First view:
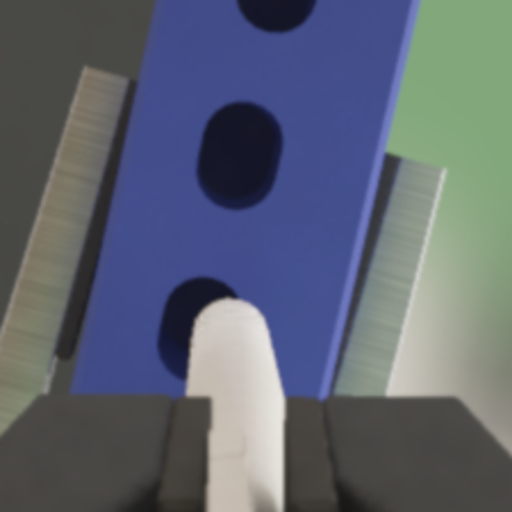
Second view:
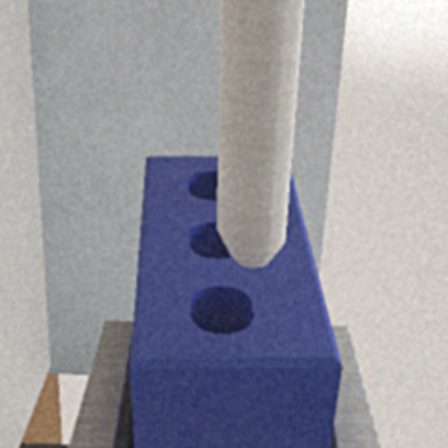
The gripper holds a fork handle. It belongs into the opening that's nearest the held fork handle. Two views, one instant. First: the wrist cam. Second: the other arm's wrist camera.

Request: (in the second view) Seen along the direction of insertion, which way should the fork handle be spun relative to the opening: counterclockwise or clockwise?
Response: It should be spun clockwise.
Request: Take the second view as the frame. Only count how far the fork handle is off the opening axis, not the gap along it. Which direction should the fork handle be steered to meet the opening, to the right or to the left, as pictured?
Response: It should be steered to the left.
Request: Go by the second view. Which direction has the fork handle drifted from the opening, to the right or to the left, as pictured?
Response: It has drifted to the right.
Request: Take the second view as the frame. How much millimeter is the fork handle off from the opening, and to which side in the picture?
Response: 4.1 mm to the right
